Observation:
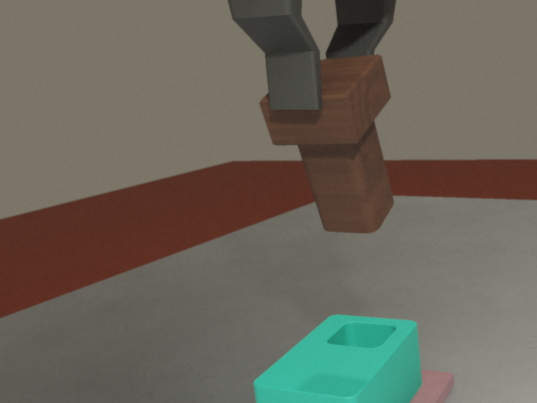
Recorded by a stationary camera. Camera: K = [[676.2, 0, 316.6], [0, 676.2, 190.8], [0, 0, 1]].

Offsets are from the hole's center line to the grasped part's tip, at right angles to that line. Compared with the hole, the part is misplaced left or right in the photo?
Right

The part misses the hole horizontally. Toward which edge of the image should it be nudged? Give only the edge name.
left

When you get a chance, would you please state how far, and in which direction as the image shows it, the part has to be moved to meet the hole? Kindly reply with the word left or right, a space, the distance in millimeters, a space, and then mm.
left 4 mm

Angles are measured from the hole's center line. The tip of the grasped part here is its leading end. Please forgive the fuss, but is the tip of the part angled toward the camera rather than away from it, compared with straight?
No

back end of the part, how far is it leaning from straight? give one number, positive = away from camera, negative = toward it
-19.8°

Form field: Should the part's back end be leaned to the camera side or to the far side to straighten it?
The back end should be leaned 19.8° to the far side.

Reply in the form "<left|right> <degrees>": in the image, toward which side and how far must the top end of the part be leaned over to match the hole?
right 8.5

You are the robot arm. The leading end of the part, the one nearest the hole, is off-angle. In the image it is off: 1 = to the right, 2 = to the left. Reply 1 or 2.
1

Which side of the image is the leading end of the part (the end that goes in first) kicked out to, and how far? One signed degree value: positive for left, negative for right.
-8.5°

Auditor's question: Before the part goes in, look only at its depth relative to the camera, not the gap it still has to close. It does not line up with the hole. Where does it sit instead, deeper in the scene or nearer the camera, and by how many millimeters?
Nearer the camera, 10 mm
